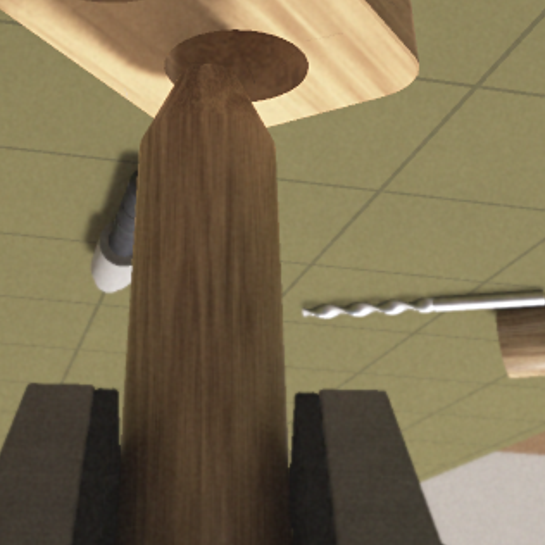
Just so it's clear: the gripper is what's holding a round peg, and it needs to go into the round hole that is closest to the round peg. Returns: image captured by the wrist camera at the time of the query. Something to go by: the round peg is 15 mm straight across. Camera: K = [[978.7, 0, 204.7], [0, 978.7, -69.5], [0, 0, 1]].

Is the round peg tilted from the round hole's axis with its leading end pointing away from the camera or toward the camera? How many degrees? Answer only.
away, 4°

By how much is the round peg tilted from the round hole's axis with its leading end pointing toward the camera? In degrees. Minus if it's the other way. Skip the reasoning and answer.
-4

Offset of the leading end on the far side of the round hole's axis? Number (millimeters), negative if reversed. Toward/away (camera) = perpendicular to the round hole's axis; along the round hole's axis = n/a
0.1

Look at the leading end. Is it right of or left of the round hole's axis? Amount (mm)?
left, 3.2 mm

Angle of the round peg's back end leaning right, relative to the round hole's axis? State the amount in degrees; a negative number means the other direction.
0

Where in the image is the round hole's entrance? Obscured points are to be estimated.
(236, 68)

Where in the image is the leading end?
(208, 81)

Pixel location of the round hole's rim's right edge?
(308, 69)

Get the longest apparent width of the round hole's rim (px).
144 px

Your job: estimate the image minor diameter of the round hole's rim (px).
73 px

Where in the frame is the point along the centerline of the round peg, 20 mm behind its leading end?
(206, 245)

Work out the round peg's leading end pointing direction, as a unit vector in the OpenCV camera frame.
[0.01, -0.74, 0.67]

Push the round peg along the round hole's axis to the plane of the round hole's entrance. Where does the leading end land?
(208, 68)
